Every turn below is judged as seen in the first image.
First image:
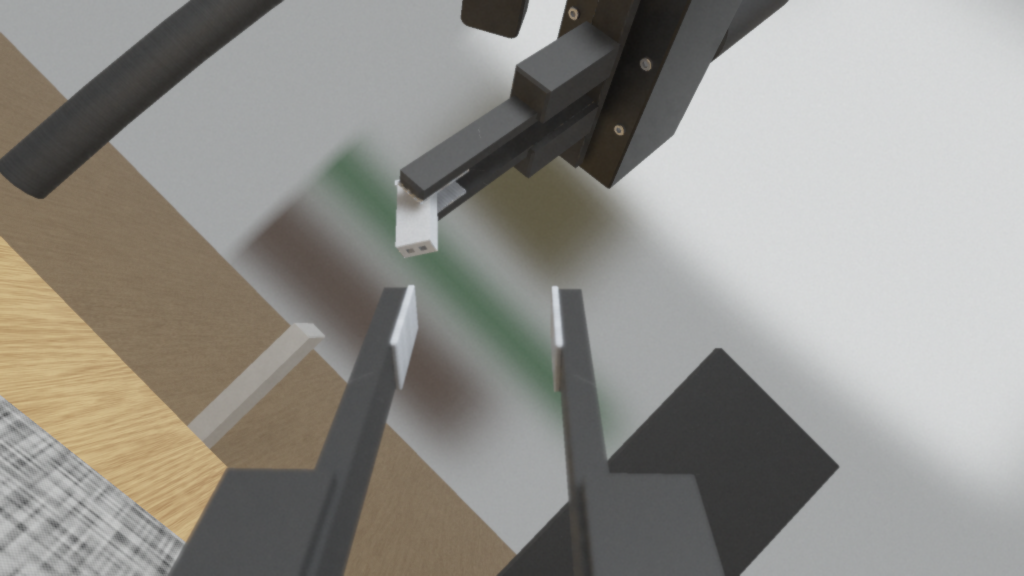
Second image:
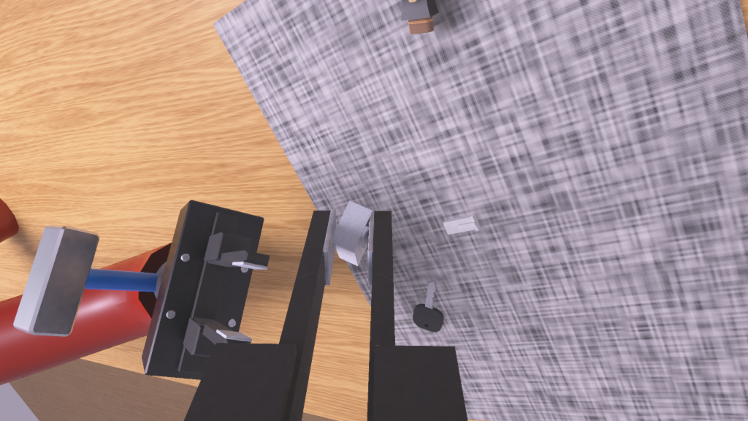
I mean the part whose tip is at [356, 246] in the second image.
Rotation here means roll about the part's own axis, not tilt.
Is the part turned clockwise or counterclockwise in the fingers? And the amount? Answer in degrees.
counterclockwise, 24°

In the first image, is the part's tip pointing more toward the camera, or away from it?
toward

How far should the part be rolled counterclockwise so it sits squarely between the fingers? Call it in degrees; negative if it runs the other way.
-24
